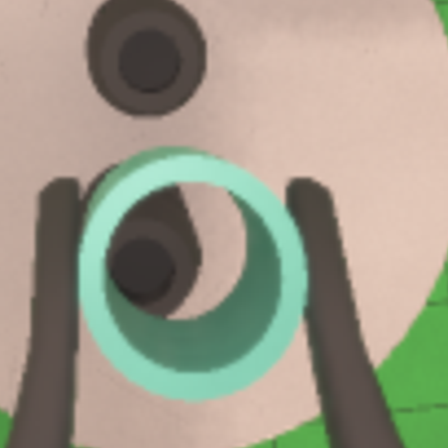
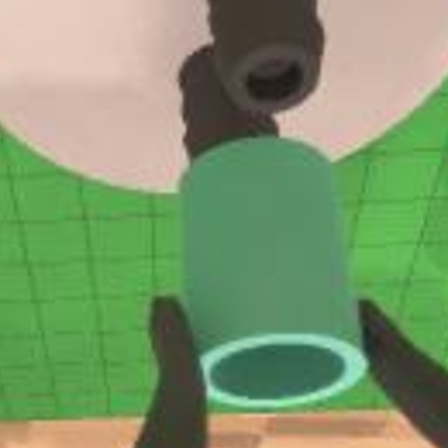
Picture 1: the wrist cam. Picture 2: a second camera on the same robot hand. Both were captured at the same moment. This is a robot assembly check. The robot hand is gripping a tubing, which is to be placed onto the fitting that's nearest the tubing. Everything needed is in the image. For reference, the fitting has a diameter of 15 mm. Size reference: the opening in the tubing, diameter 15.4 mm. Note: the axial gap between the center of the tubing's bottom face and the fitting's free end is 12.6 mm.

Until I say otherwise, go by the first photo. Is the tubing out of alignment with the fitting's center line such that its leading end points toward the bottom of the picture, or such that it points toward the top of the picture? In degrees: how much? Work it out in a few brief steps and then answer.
Leading end at x=174, y=241
20 mm back along its center line: x=187, y=265
If it were straight, that would be at x=189, y=295
The difference has a component of 29.1 px toward the top of the picture
At about 11.54 px/mm, that's 29.1 / 11.54 = 2.5 mm
Its tail end leans asin(2.5 / 20) = 7° that way, so its leading end points toward the bottom of the picture
=> Down, 7°

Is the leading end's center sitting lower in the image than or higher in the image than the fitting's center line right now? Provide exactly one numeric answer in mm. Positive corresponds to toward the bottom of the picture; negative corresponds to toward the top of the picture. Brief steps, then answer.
Leading end at x=174, y=241, fitting at x=142, y=271
Gap along the axis ≈ 12.6 mm
Pushed straight on, it lands at x=166, y=215
Its miss has a component of 55.8 px toward the top of the picture
Scale that way ≈ 8.96 px/mm
Offset = 55.8 / 8.96 = 6.2 mm
=> -6.2

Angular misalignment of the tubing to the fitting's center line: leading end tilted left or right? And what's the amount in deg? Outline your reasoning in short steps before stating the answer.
Leading end at x=174, y=241
20 mm back along its center line: x=187, y=265
If it were straight, that would be at x=189, y=295
The difference has a component of 2.2 px left
At about 11.02 px/mm, that's 2.2 / 11.02 = 0.2 mm
Its tail end leans asin(0.2 / 20) = 1° that way, so its leading end points right
=> Right, 1°
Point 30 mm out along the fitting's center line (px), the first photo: x=157, y=358
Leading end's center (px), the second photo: x=254, y=183
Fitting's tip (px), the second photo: x=273, y=80
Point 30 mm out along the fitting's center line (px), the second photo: x=305, y=259
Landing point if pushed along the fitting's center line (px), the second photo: x=244, y=116

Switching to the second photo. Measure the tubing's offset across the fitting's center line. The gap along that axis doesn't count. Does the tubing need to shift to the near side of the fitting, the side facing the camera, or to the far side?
near

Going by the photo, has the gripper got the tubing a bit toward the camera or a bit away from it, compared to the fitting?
A bit away from the camera, 5.2 mm.
